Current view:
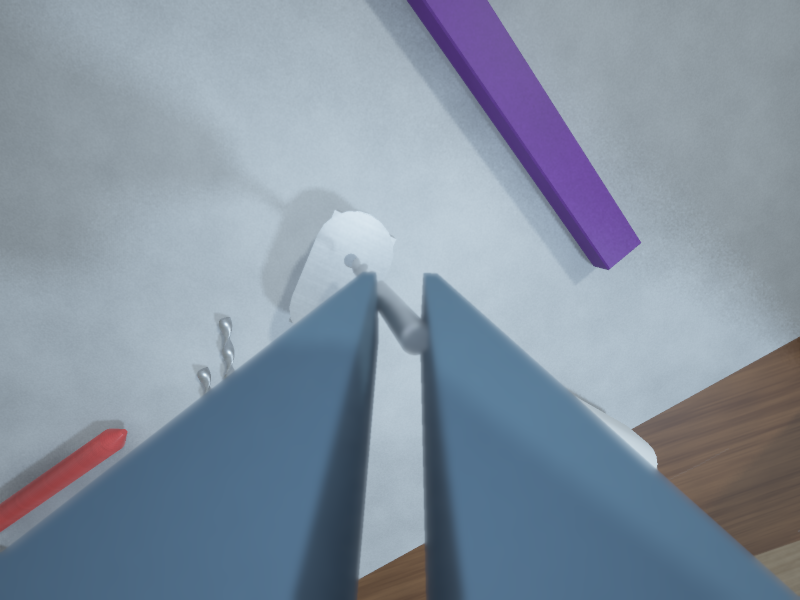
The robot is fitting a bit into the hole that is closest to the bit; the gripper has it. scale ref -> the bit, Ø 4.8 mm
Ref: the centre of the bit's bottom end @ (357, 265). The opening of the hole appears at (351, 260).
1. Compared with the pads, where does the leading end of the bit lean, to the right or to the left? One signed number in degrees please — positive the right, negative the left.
-15.6
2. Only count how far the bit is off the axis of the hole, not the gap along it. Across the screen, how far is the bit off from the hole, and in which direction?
2.4 mm to the right
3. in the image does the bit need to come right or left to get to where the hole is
left
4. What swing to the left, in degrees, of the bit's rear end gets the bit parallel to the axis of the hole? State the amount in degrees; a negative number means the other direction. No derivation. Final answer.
+8.7
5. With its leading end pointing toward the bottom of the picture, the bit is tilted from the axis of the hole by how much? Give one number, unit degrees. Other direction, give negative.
0.0
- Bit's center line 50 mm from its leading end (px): (394, 311)
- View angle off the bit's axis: 12.1 degrees
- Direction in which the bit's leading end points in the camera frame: [-0.25, -0.26, 0.93]
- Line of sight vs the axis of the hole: 9.3 degrees
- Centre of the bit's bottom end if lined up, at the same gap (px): (349, 266)
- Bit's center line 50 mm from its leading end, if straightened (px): (351, 313)
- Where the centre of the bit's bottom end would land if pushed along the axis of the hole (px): (358, 259)
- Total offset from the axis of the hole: 2.4 mm
